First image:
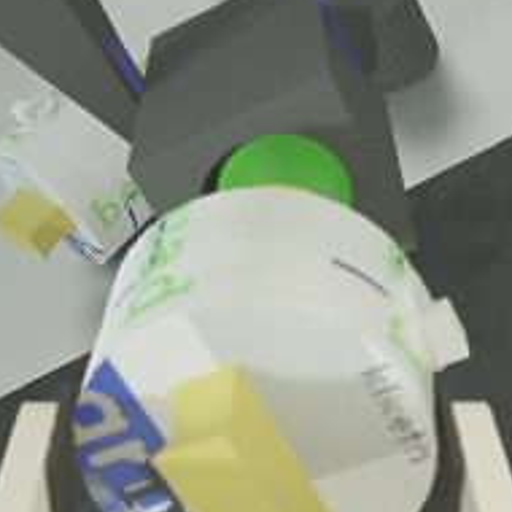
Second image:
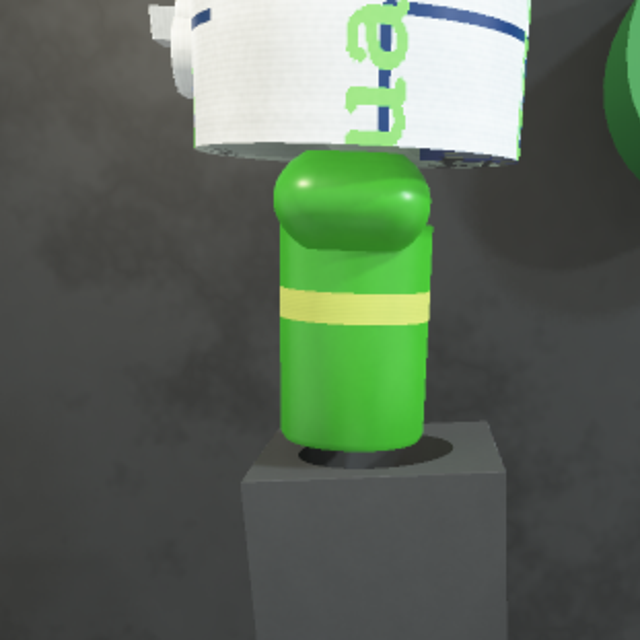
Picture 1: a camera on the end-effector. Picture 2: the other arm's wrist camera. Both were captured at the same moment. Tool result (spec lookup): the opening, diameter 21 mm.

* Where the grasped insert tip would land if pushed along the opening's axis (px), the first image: [284, 183]
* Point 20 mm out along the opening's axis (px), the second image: [367, 296]
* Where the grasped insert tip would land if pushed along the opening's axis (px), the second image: [353, 454]
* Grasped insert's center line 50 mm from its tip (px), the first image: [257, 411]
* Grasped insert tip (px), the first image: [284, 191]
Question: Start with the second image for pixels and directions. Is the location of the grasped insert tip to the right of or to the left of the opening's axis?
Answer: Left
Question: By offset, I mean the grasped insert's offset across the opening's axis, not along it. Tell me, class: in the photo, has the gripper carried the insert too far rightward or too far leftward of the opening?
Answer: It has carried it too far leftward.
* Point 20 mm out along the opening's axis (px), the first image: [274, 273]
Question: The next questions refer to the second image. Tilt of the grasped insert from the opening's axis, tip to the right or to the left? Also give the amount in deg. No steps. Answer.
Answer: Left, 5°
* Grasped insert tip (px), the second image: [351, 435]
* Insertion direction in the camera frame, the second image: [0.05, 0.94, 0.33]
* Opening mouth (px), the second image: [375, 449]
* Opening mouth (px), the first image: [272, 203]
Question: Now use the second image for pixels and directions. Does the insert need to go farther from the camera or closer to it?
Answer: Farther from the camera, by 2 mm.
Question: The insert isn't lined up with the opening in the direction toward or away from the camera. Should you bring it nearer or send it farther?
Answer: Farther
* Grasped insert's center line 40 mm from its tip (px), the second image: [359, 101]
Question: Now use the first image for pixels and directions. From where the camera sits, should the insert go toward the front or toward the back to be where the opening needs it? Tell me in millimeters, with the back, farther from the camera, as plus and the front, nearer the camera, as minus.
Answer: +3 mm
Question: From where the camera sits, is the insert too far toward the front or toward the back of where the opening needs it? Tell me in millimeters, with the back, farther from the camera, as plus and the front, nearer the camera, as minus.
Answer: -3 mm
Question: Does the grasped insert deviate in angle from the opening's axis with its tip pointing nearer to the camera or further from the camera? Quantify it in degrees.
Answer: Nearer, 2°
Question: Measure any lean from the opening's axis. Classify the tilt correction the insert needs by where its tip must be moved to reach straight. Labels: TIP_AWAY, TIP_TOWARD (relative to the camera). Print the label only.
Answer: TIP_AWAY
